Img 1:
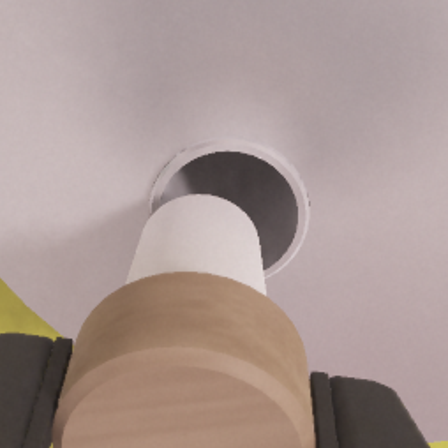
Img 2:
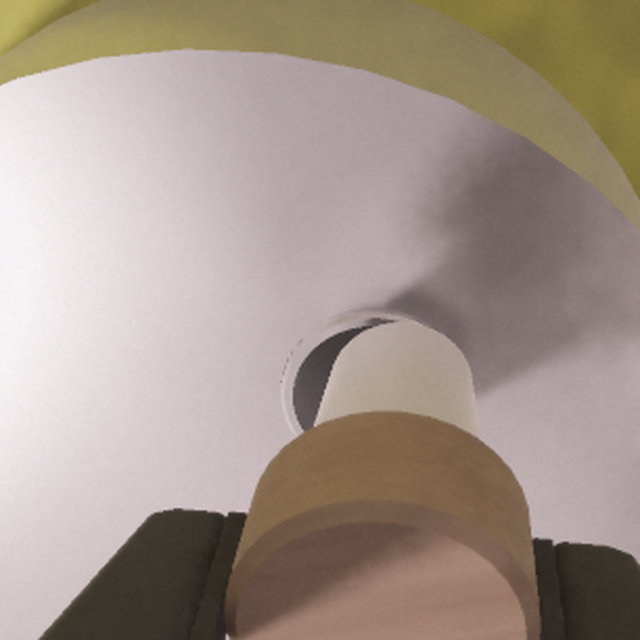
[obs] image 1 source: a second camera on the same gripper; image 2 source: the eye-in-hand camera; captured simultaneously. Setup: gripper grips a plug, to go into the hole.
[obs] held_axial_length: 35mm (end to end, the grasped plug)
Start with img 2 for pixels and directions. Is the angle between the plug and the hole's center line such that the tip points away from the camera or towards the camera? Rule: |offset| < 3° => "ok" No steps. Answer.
ok
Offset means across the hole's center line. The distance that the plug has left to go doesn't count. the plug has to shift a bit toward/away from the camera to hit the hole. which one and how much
away, 3 mm
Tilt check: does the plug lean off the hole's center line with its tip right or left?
right
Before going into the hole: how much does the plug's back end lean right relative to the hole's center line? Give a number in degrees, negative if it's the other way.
-2.9
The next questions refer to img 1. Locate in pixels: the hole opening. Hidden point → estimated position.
(227, 218)
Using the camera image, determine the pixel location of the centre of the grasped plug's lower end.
(199, 249)
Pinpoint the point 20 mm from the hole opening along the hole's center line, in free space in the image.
(213, 308)
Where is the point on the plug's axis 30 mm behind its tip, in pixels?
(184, 419)
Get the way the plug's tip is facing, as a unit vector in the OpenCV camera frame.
[0.11, -0.60, 0.79]
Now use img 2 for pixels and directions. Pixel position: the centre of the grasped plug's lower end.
(400, 388)
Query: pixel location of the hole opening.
(372, 399)
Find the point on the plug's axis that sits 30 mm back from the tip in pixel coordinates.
(383, 588)
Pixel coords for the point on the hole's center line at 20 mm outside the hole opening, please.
(369, 520)
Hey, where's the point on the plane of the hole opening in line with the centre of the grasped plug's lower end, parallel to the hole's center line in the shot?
(400, 374)
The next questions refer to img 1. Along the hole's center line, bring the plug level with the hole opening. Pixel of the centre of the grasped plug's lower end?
(201, 238)
